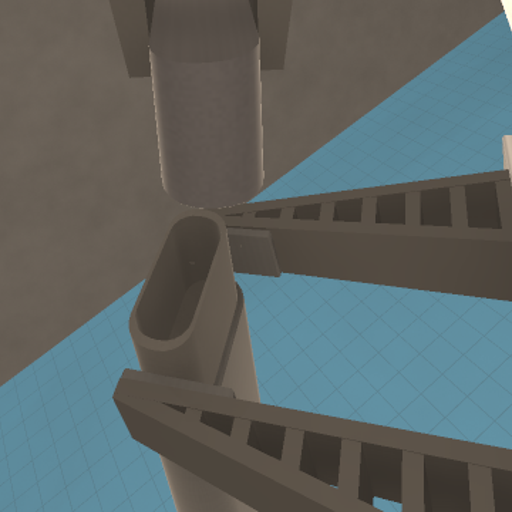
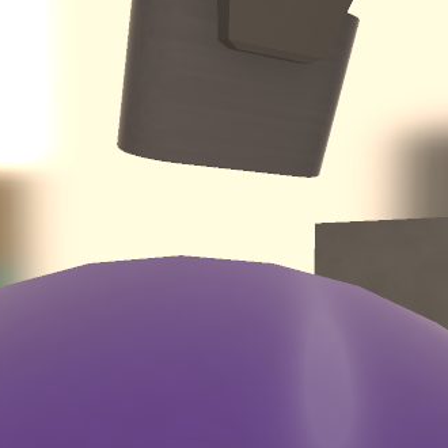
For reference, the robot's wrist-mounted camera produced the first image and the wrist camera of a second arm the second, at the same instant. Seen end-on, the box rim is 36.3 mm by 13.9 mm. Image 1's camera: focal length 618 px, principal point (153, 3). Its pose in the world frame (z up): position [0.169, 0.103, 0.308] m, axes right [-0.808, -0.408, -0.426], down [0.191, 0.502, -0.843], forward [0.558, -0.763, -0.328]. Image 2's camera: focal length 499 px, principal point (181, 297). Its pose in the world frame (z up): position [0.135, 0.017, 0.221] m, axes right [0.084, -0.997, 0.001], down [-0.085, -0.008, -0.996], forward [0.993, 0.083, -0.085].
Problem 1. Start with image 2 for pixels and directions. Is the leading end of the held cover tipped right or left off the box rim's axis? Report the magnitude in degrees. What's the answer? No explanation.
left, 9°
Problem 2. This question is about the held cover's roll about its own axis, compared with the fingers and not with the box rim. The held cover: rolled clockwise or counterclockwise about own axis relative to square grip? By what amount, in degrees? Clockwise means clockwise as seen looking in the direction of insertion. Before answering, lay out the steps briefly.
Across its leading end, its midline runs from (118, 149) to (310, 171)
Square in the fingers, that would run from (118, 149) to (310, 171)
So it's rolled about 0°
So: 0°
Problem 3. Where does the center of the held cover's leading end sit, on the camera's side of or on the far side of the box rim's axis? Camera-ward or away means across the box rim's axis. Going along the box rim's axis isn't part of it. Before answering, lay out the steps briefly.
Image 2: leading end at (221, 161), box rim at (180, 293)
Image 1: leading end at (210, 142), box rim at (180, 272)
Let g be the gap along the axis, d the offset away from image 2's camera, and s the offset to the right in image 2
s ≈ 8.3 mm
In image 2 it looks 25.8 mm out along the axis: 0.93 g + 0.36 d - 0.01 s = 25.8
In image 1 it looks 11.5 mm across the axis (right is positive): -0.86 d + 0.51 s = 11.5
Solving: g = 31.1 mm, d = -8.4 mm
So: camera's side
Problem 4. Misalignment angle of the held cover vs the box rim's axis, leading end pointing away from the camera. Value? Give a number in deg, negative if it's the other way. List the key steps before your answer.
If it were straight, the held cover would be seen about 84° from end-on
It's seen about 83° from end-on
Its tail end leans 84 - 83 = 1° towards the camera, so its leading end points away from the camera
So: 1
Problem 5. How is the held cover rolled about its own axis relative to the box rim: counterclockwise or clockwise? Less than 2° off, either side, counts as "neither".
counterclockwise
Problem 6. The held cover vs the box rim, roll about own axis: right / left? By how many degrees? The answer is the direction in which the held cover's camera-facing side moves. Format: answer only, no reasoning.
right, 19°
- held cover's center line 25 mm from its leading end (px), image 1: (202, 28)
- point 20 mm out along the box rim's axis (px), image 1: (165, 206)
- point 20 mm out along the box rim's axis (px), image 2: (180, 208)
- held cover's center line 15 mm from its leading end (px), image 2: (236, 78)
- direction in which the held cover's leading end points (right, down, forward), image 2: [-0.15, 0.91, 0.39]
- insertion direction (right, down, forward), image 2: [0.00, 0.93, 0.36]
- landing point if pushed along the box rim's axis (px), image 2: (217, 307)
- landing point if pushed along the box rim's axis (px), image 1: (228, 249)
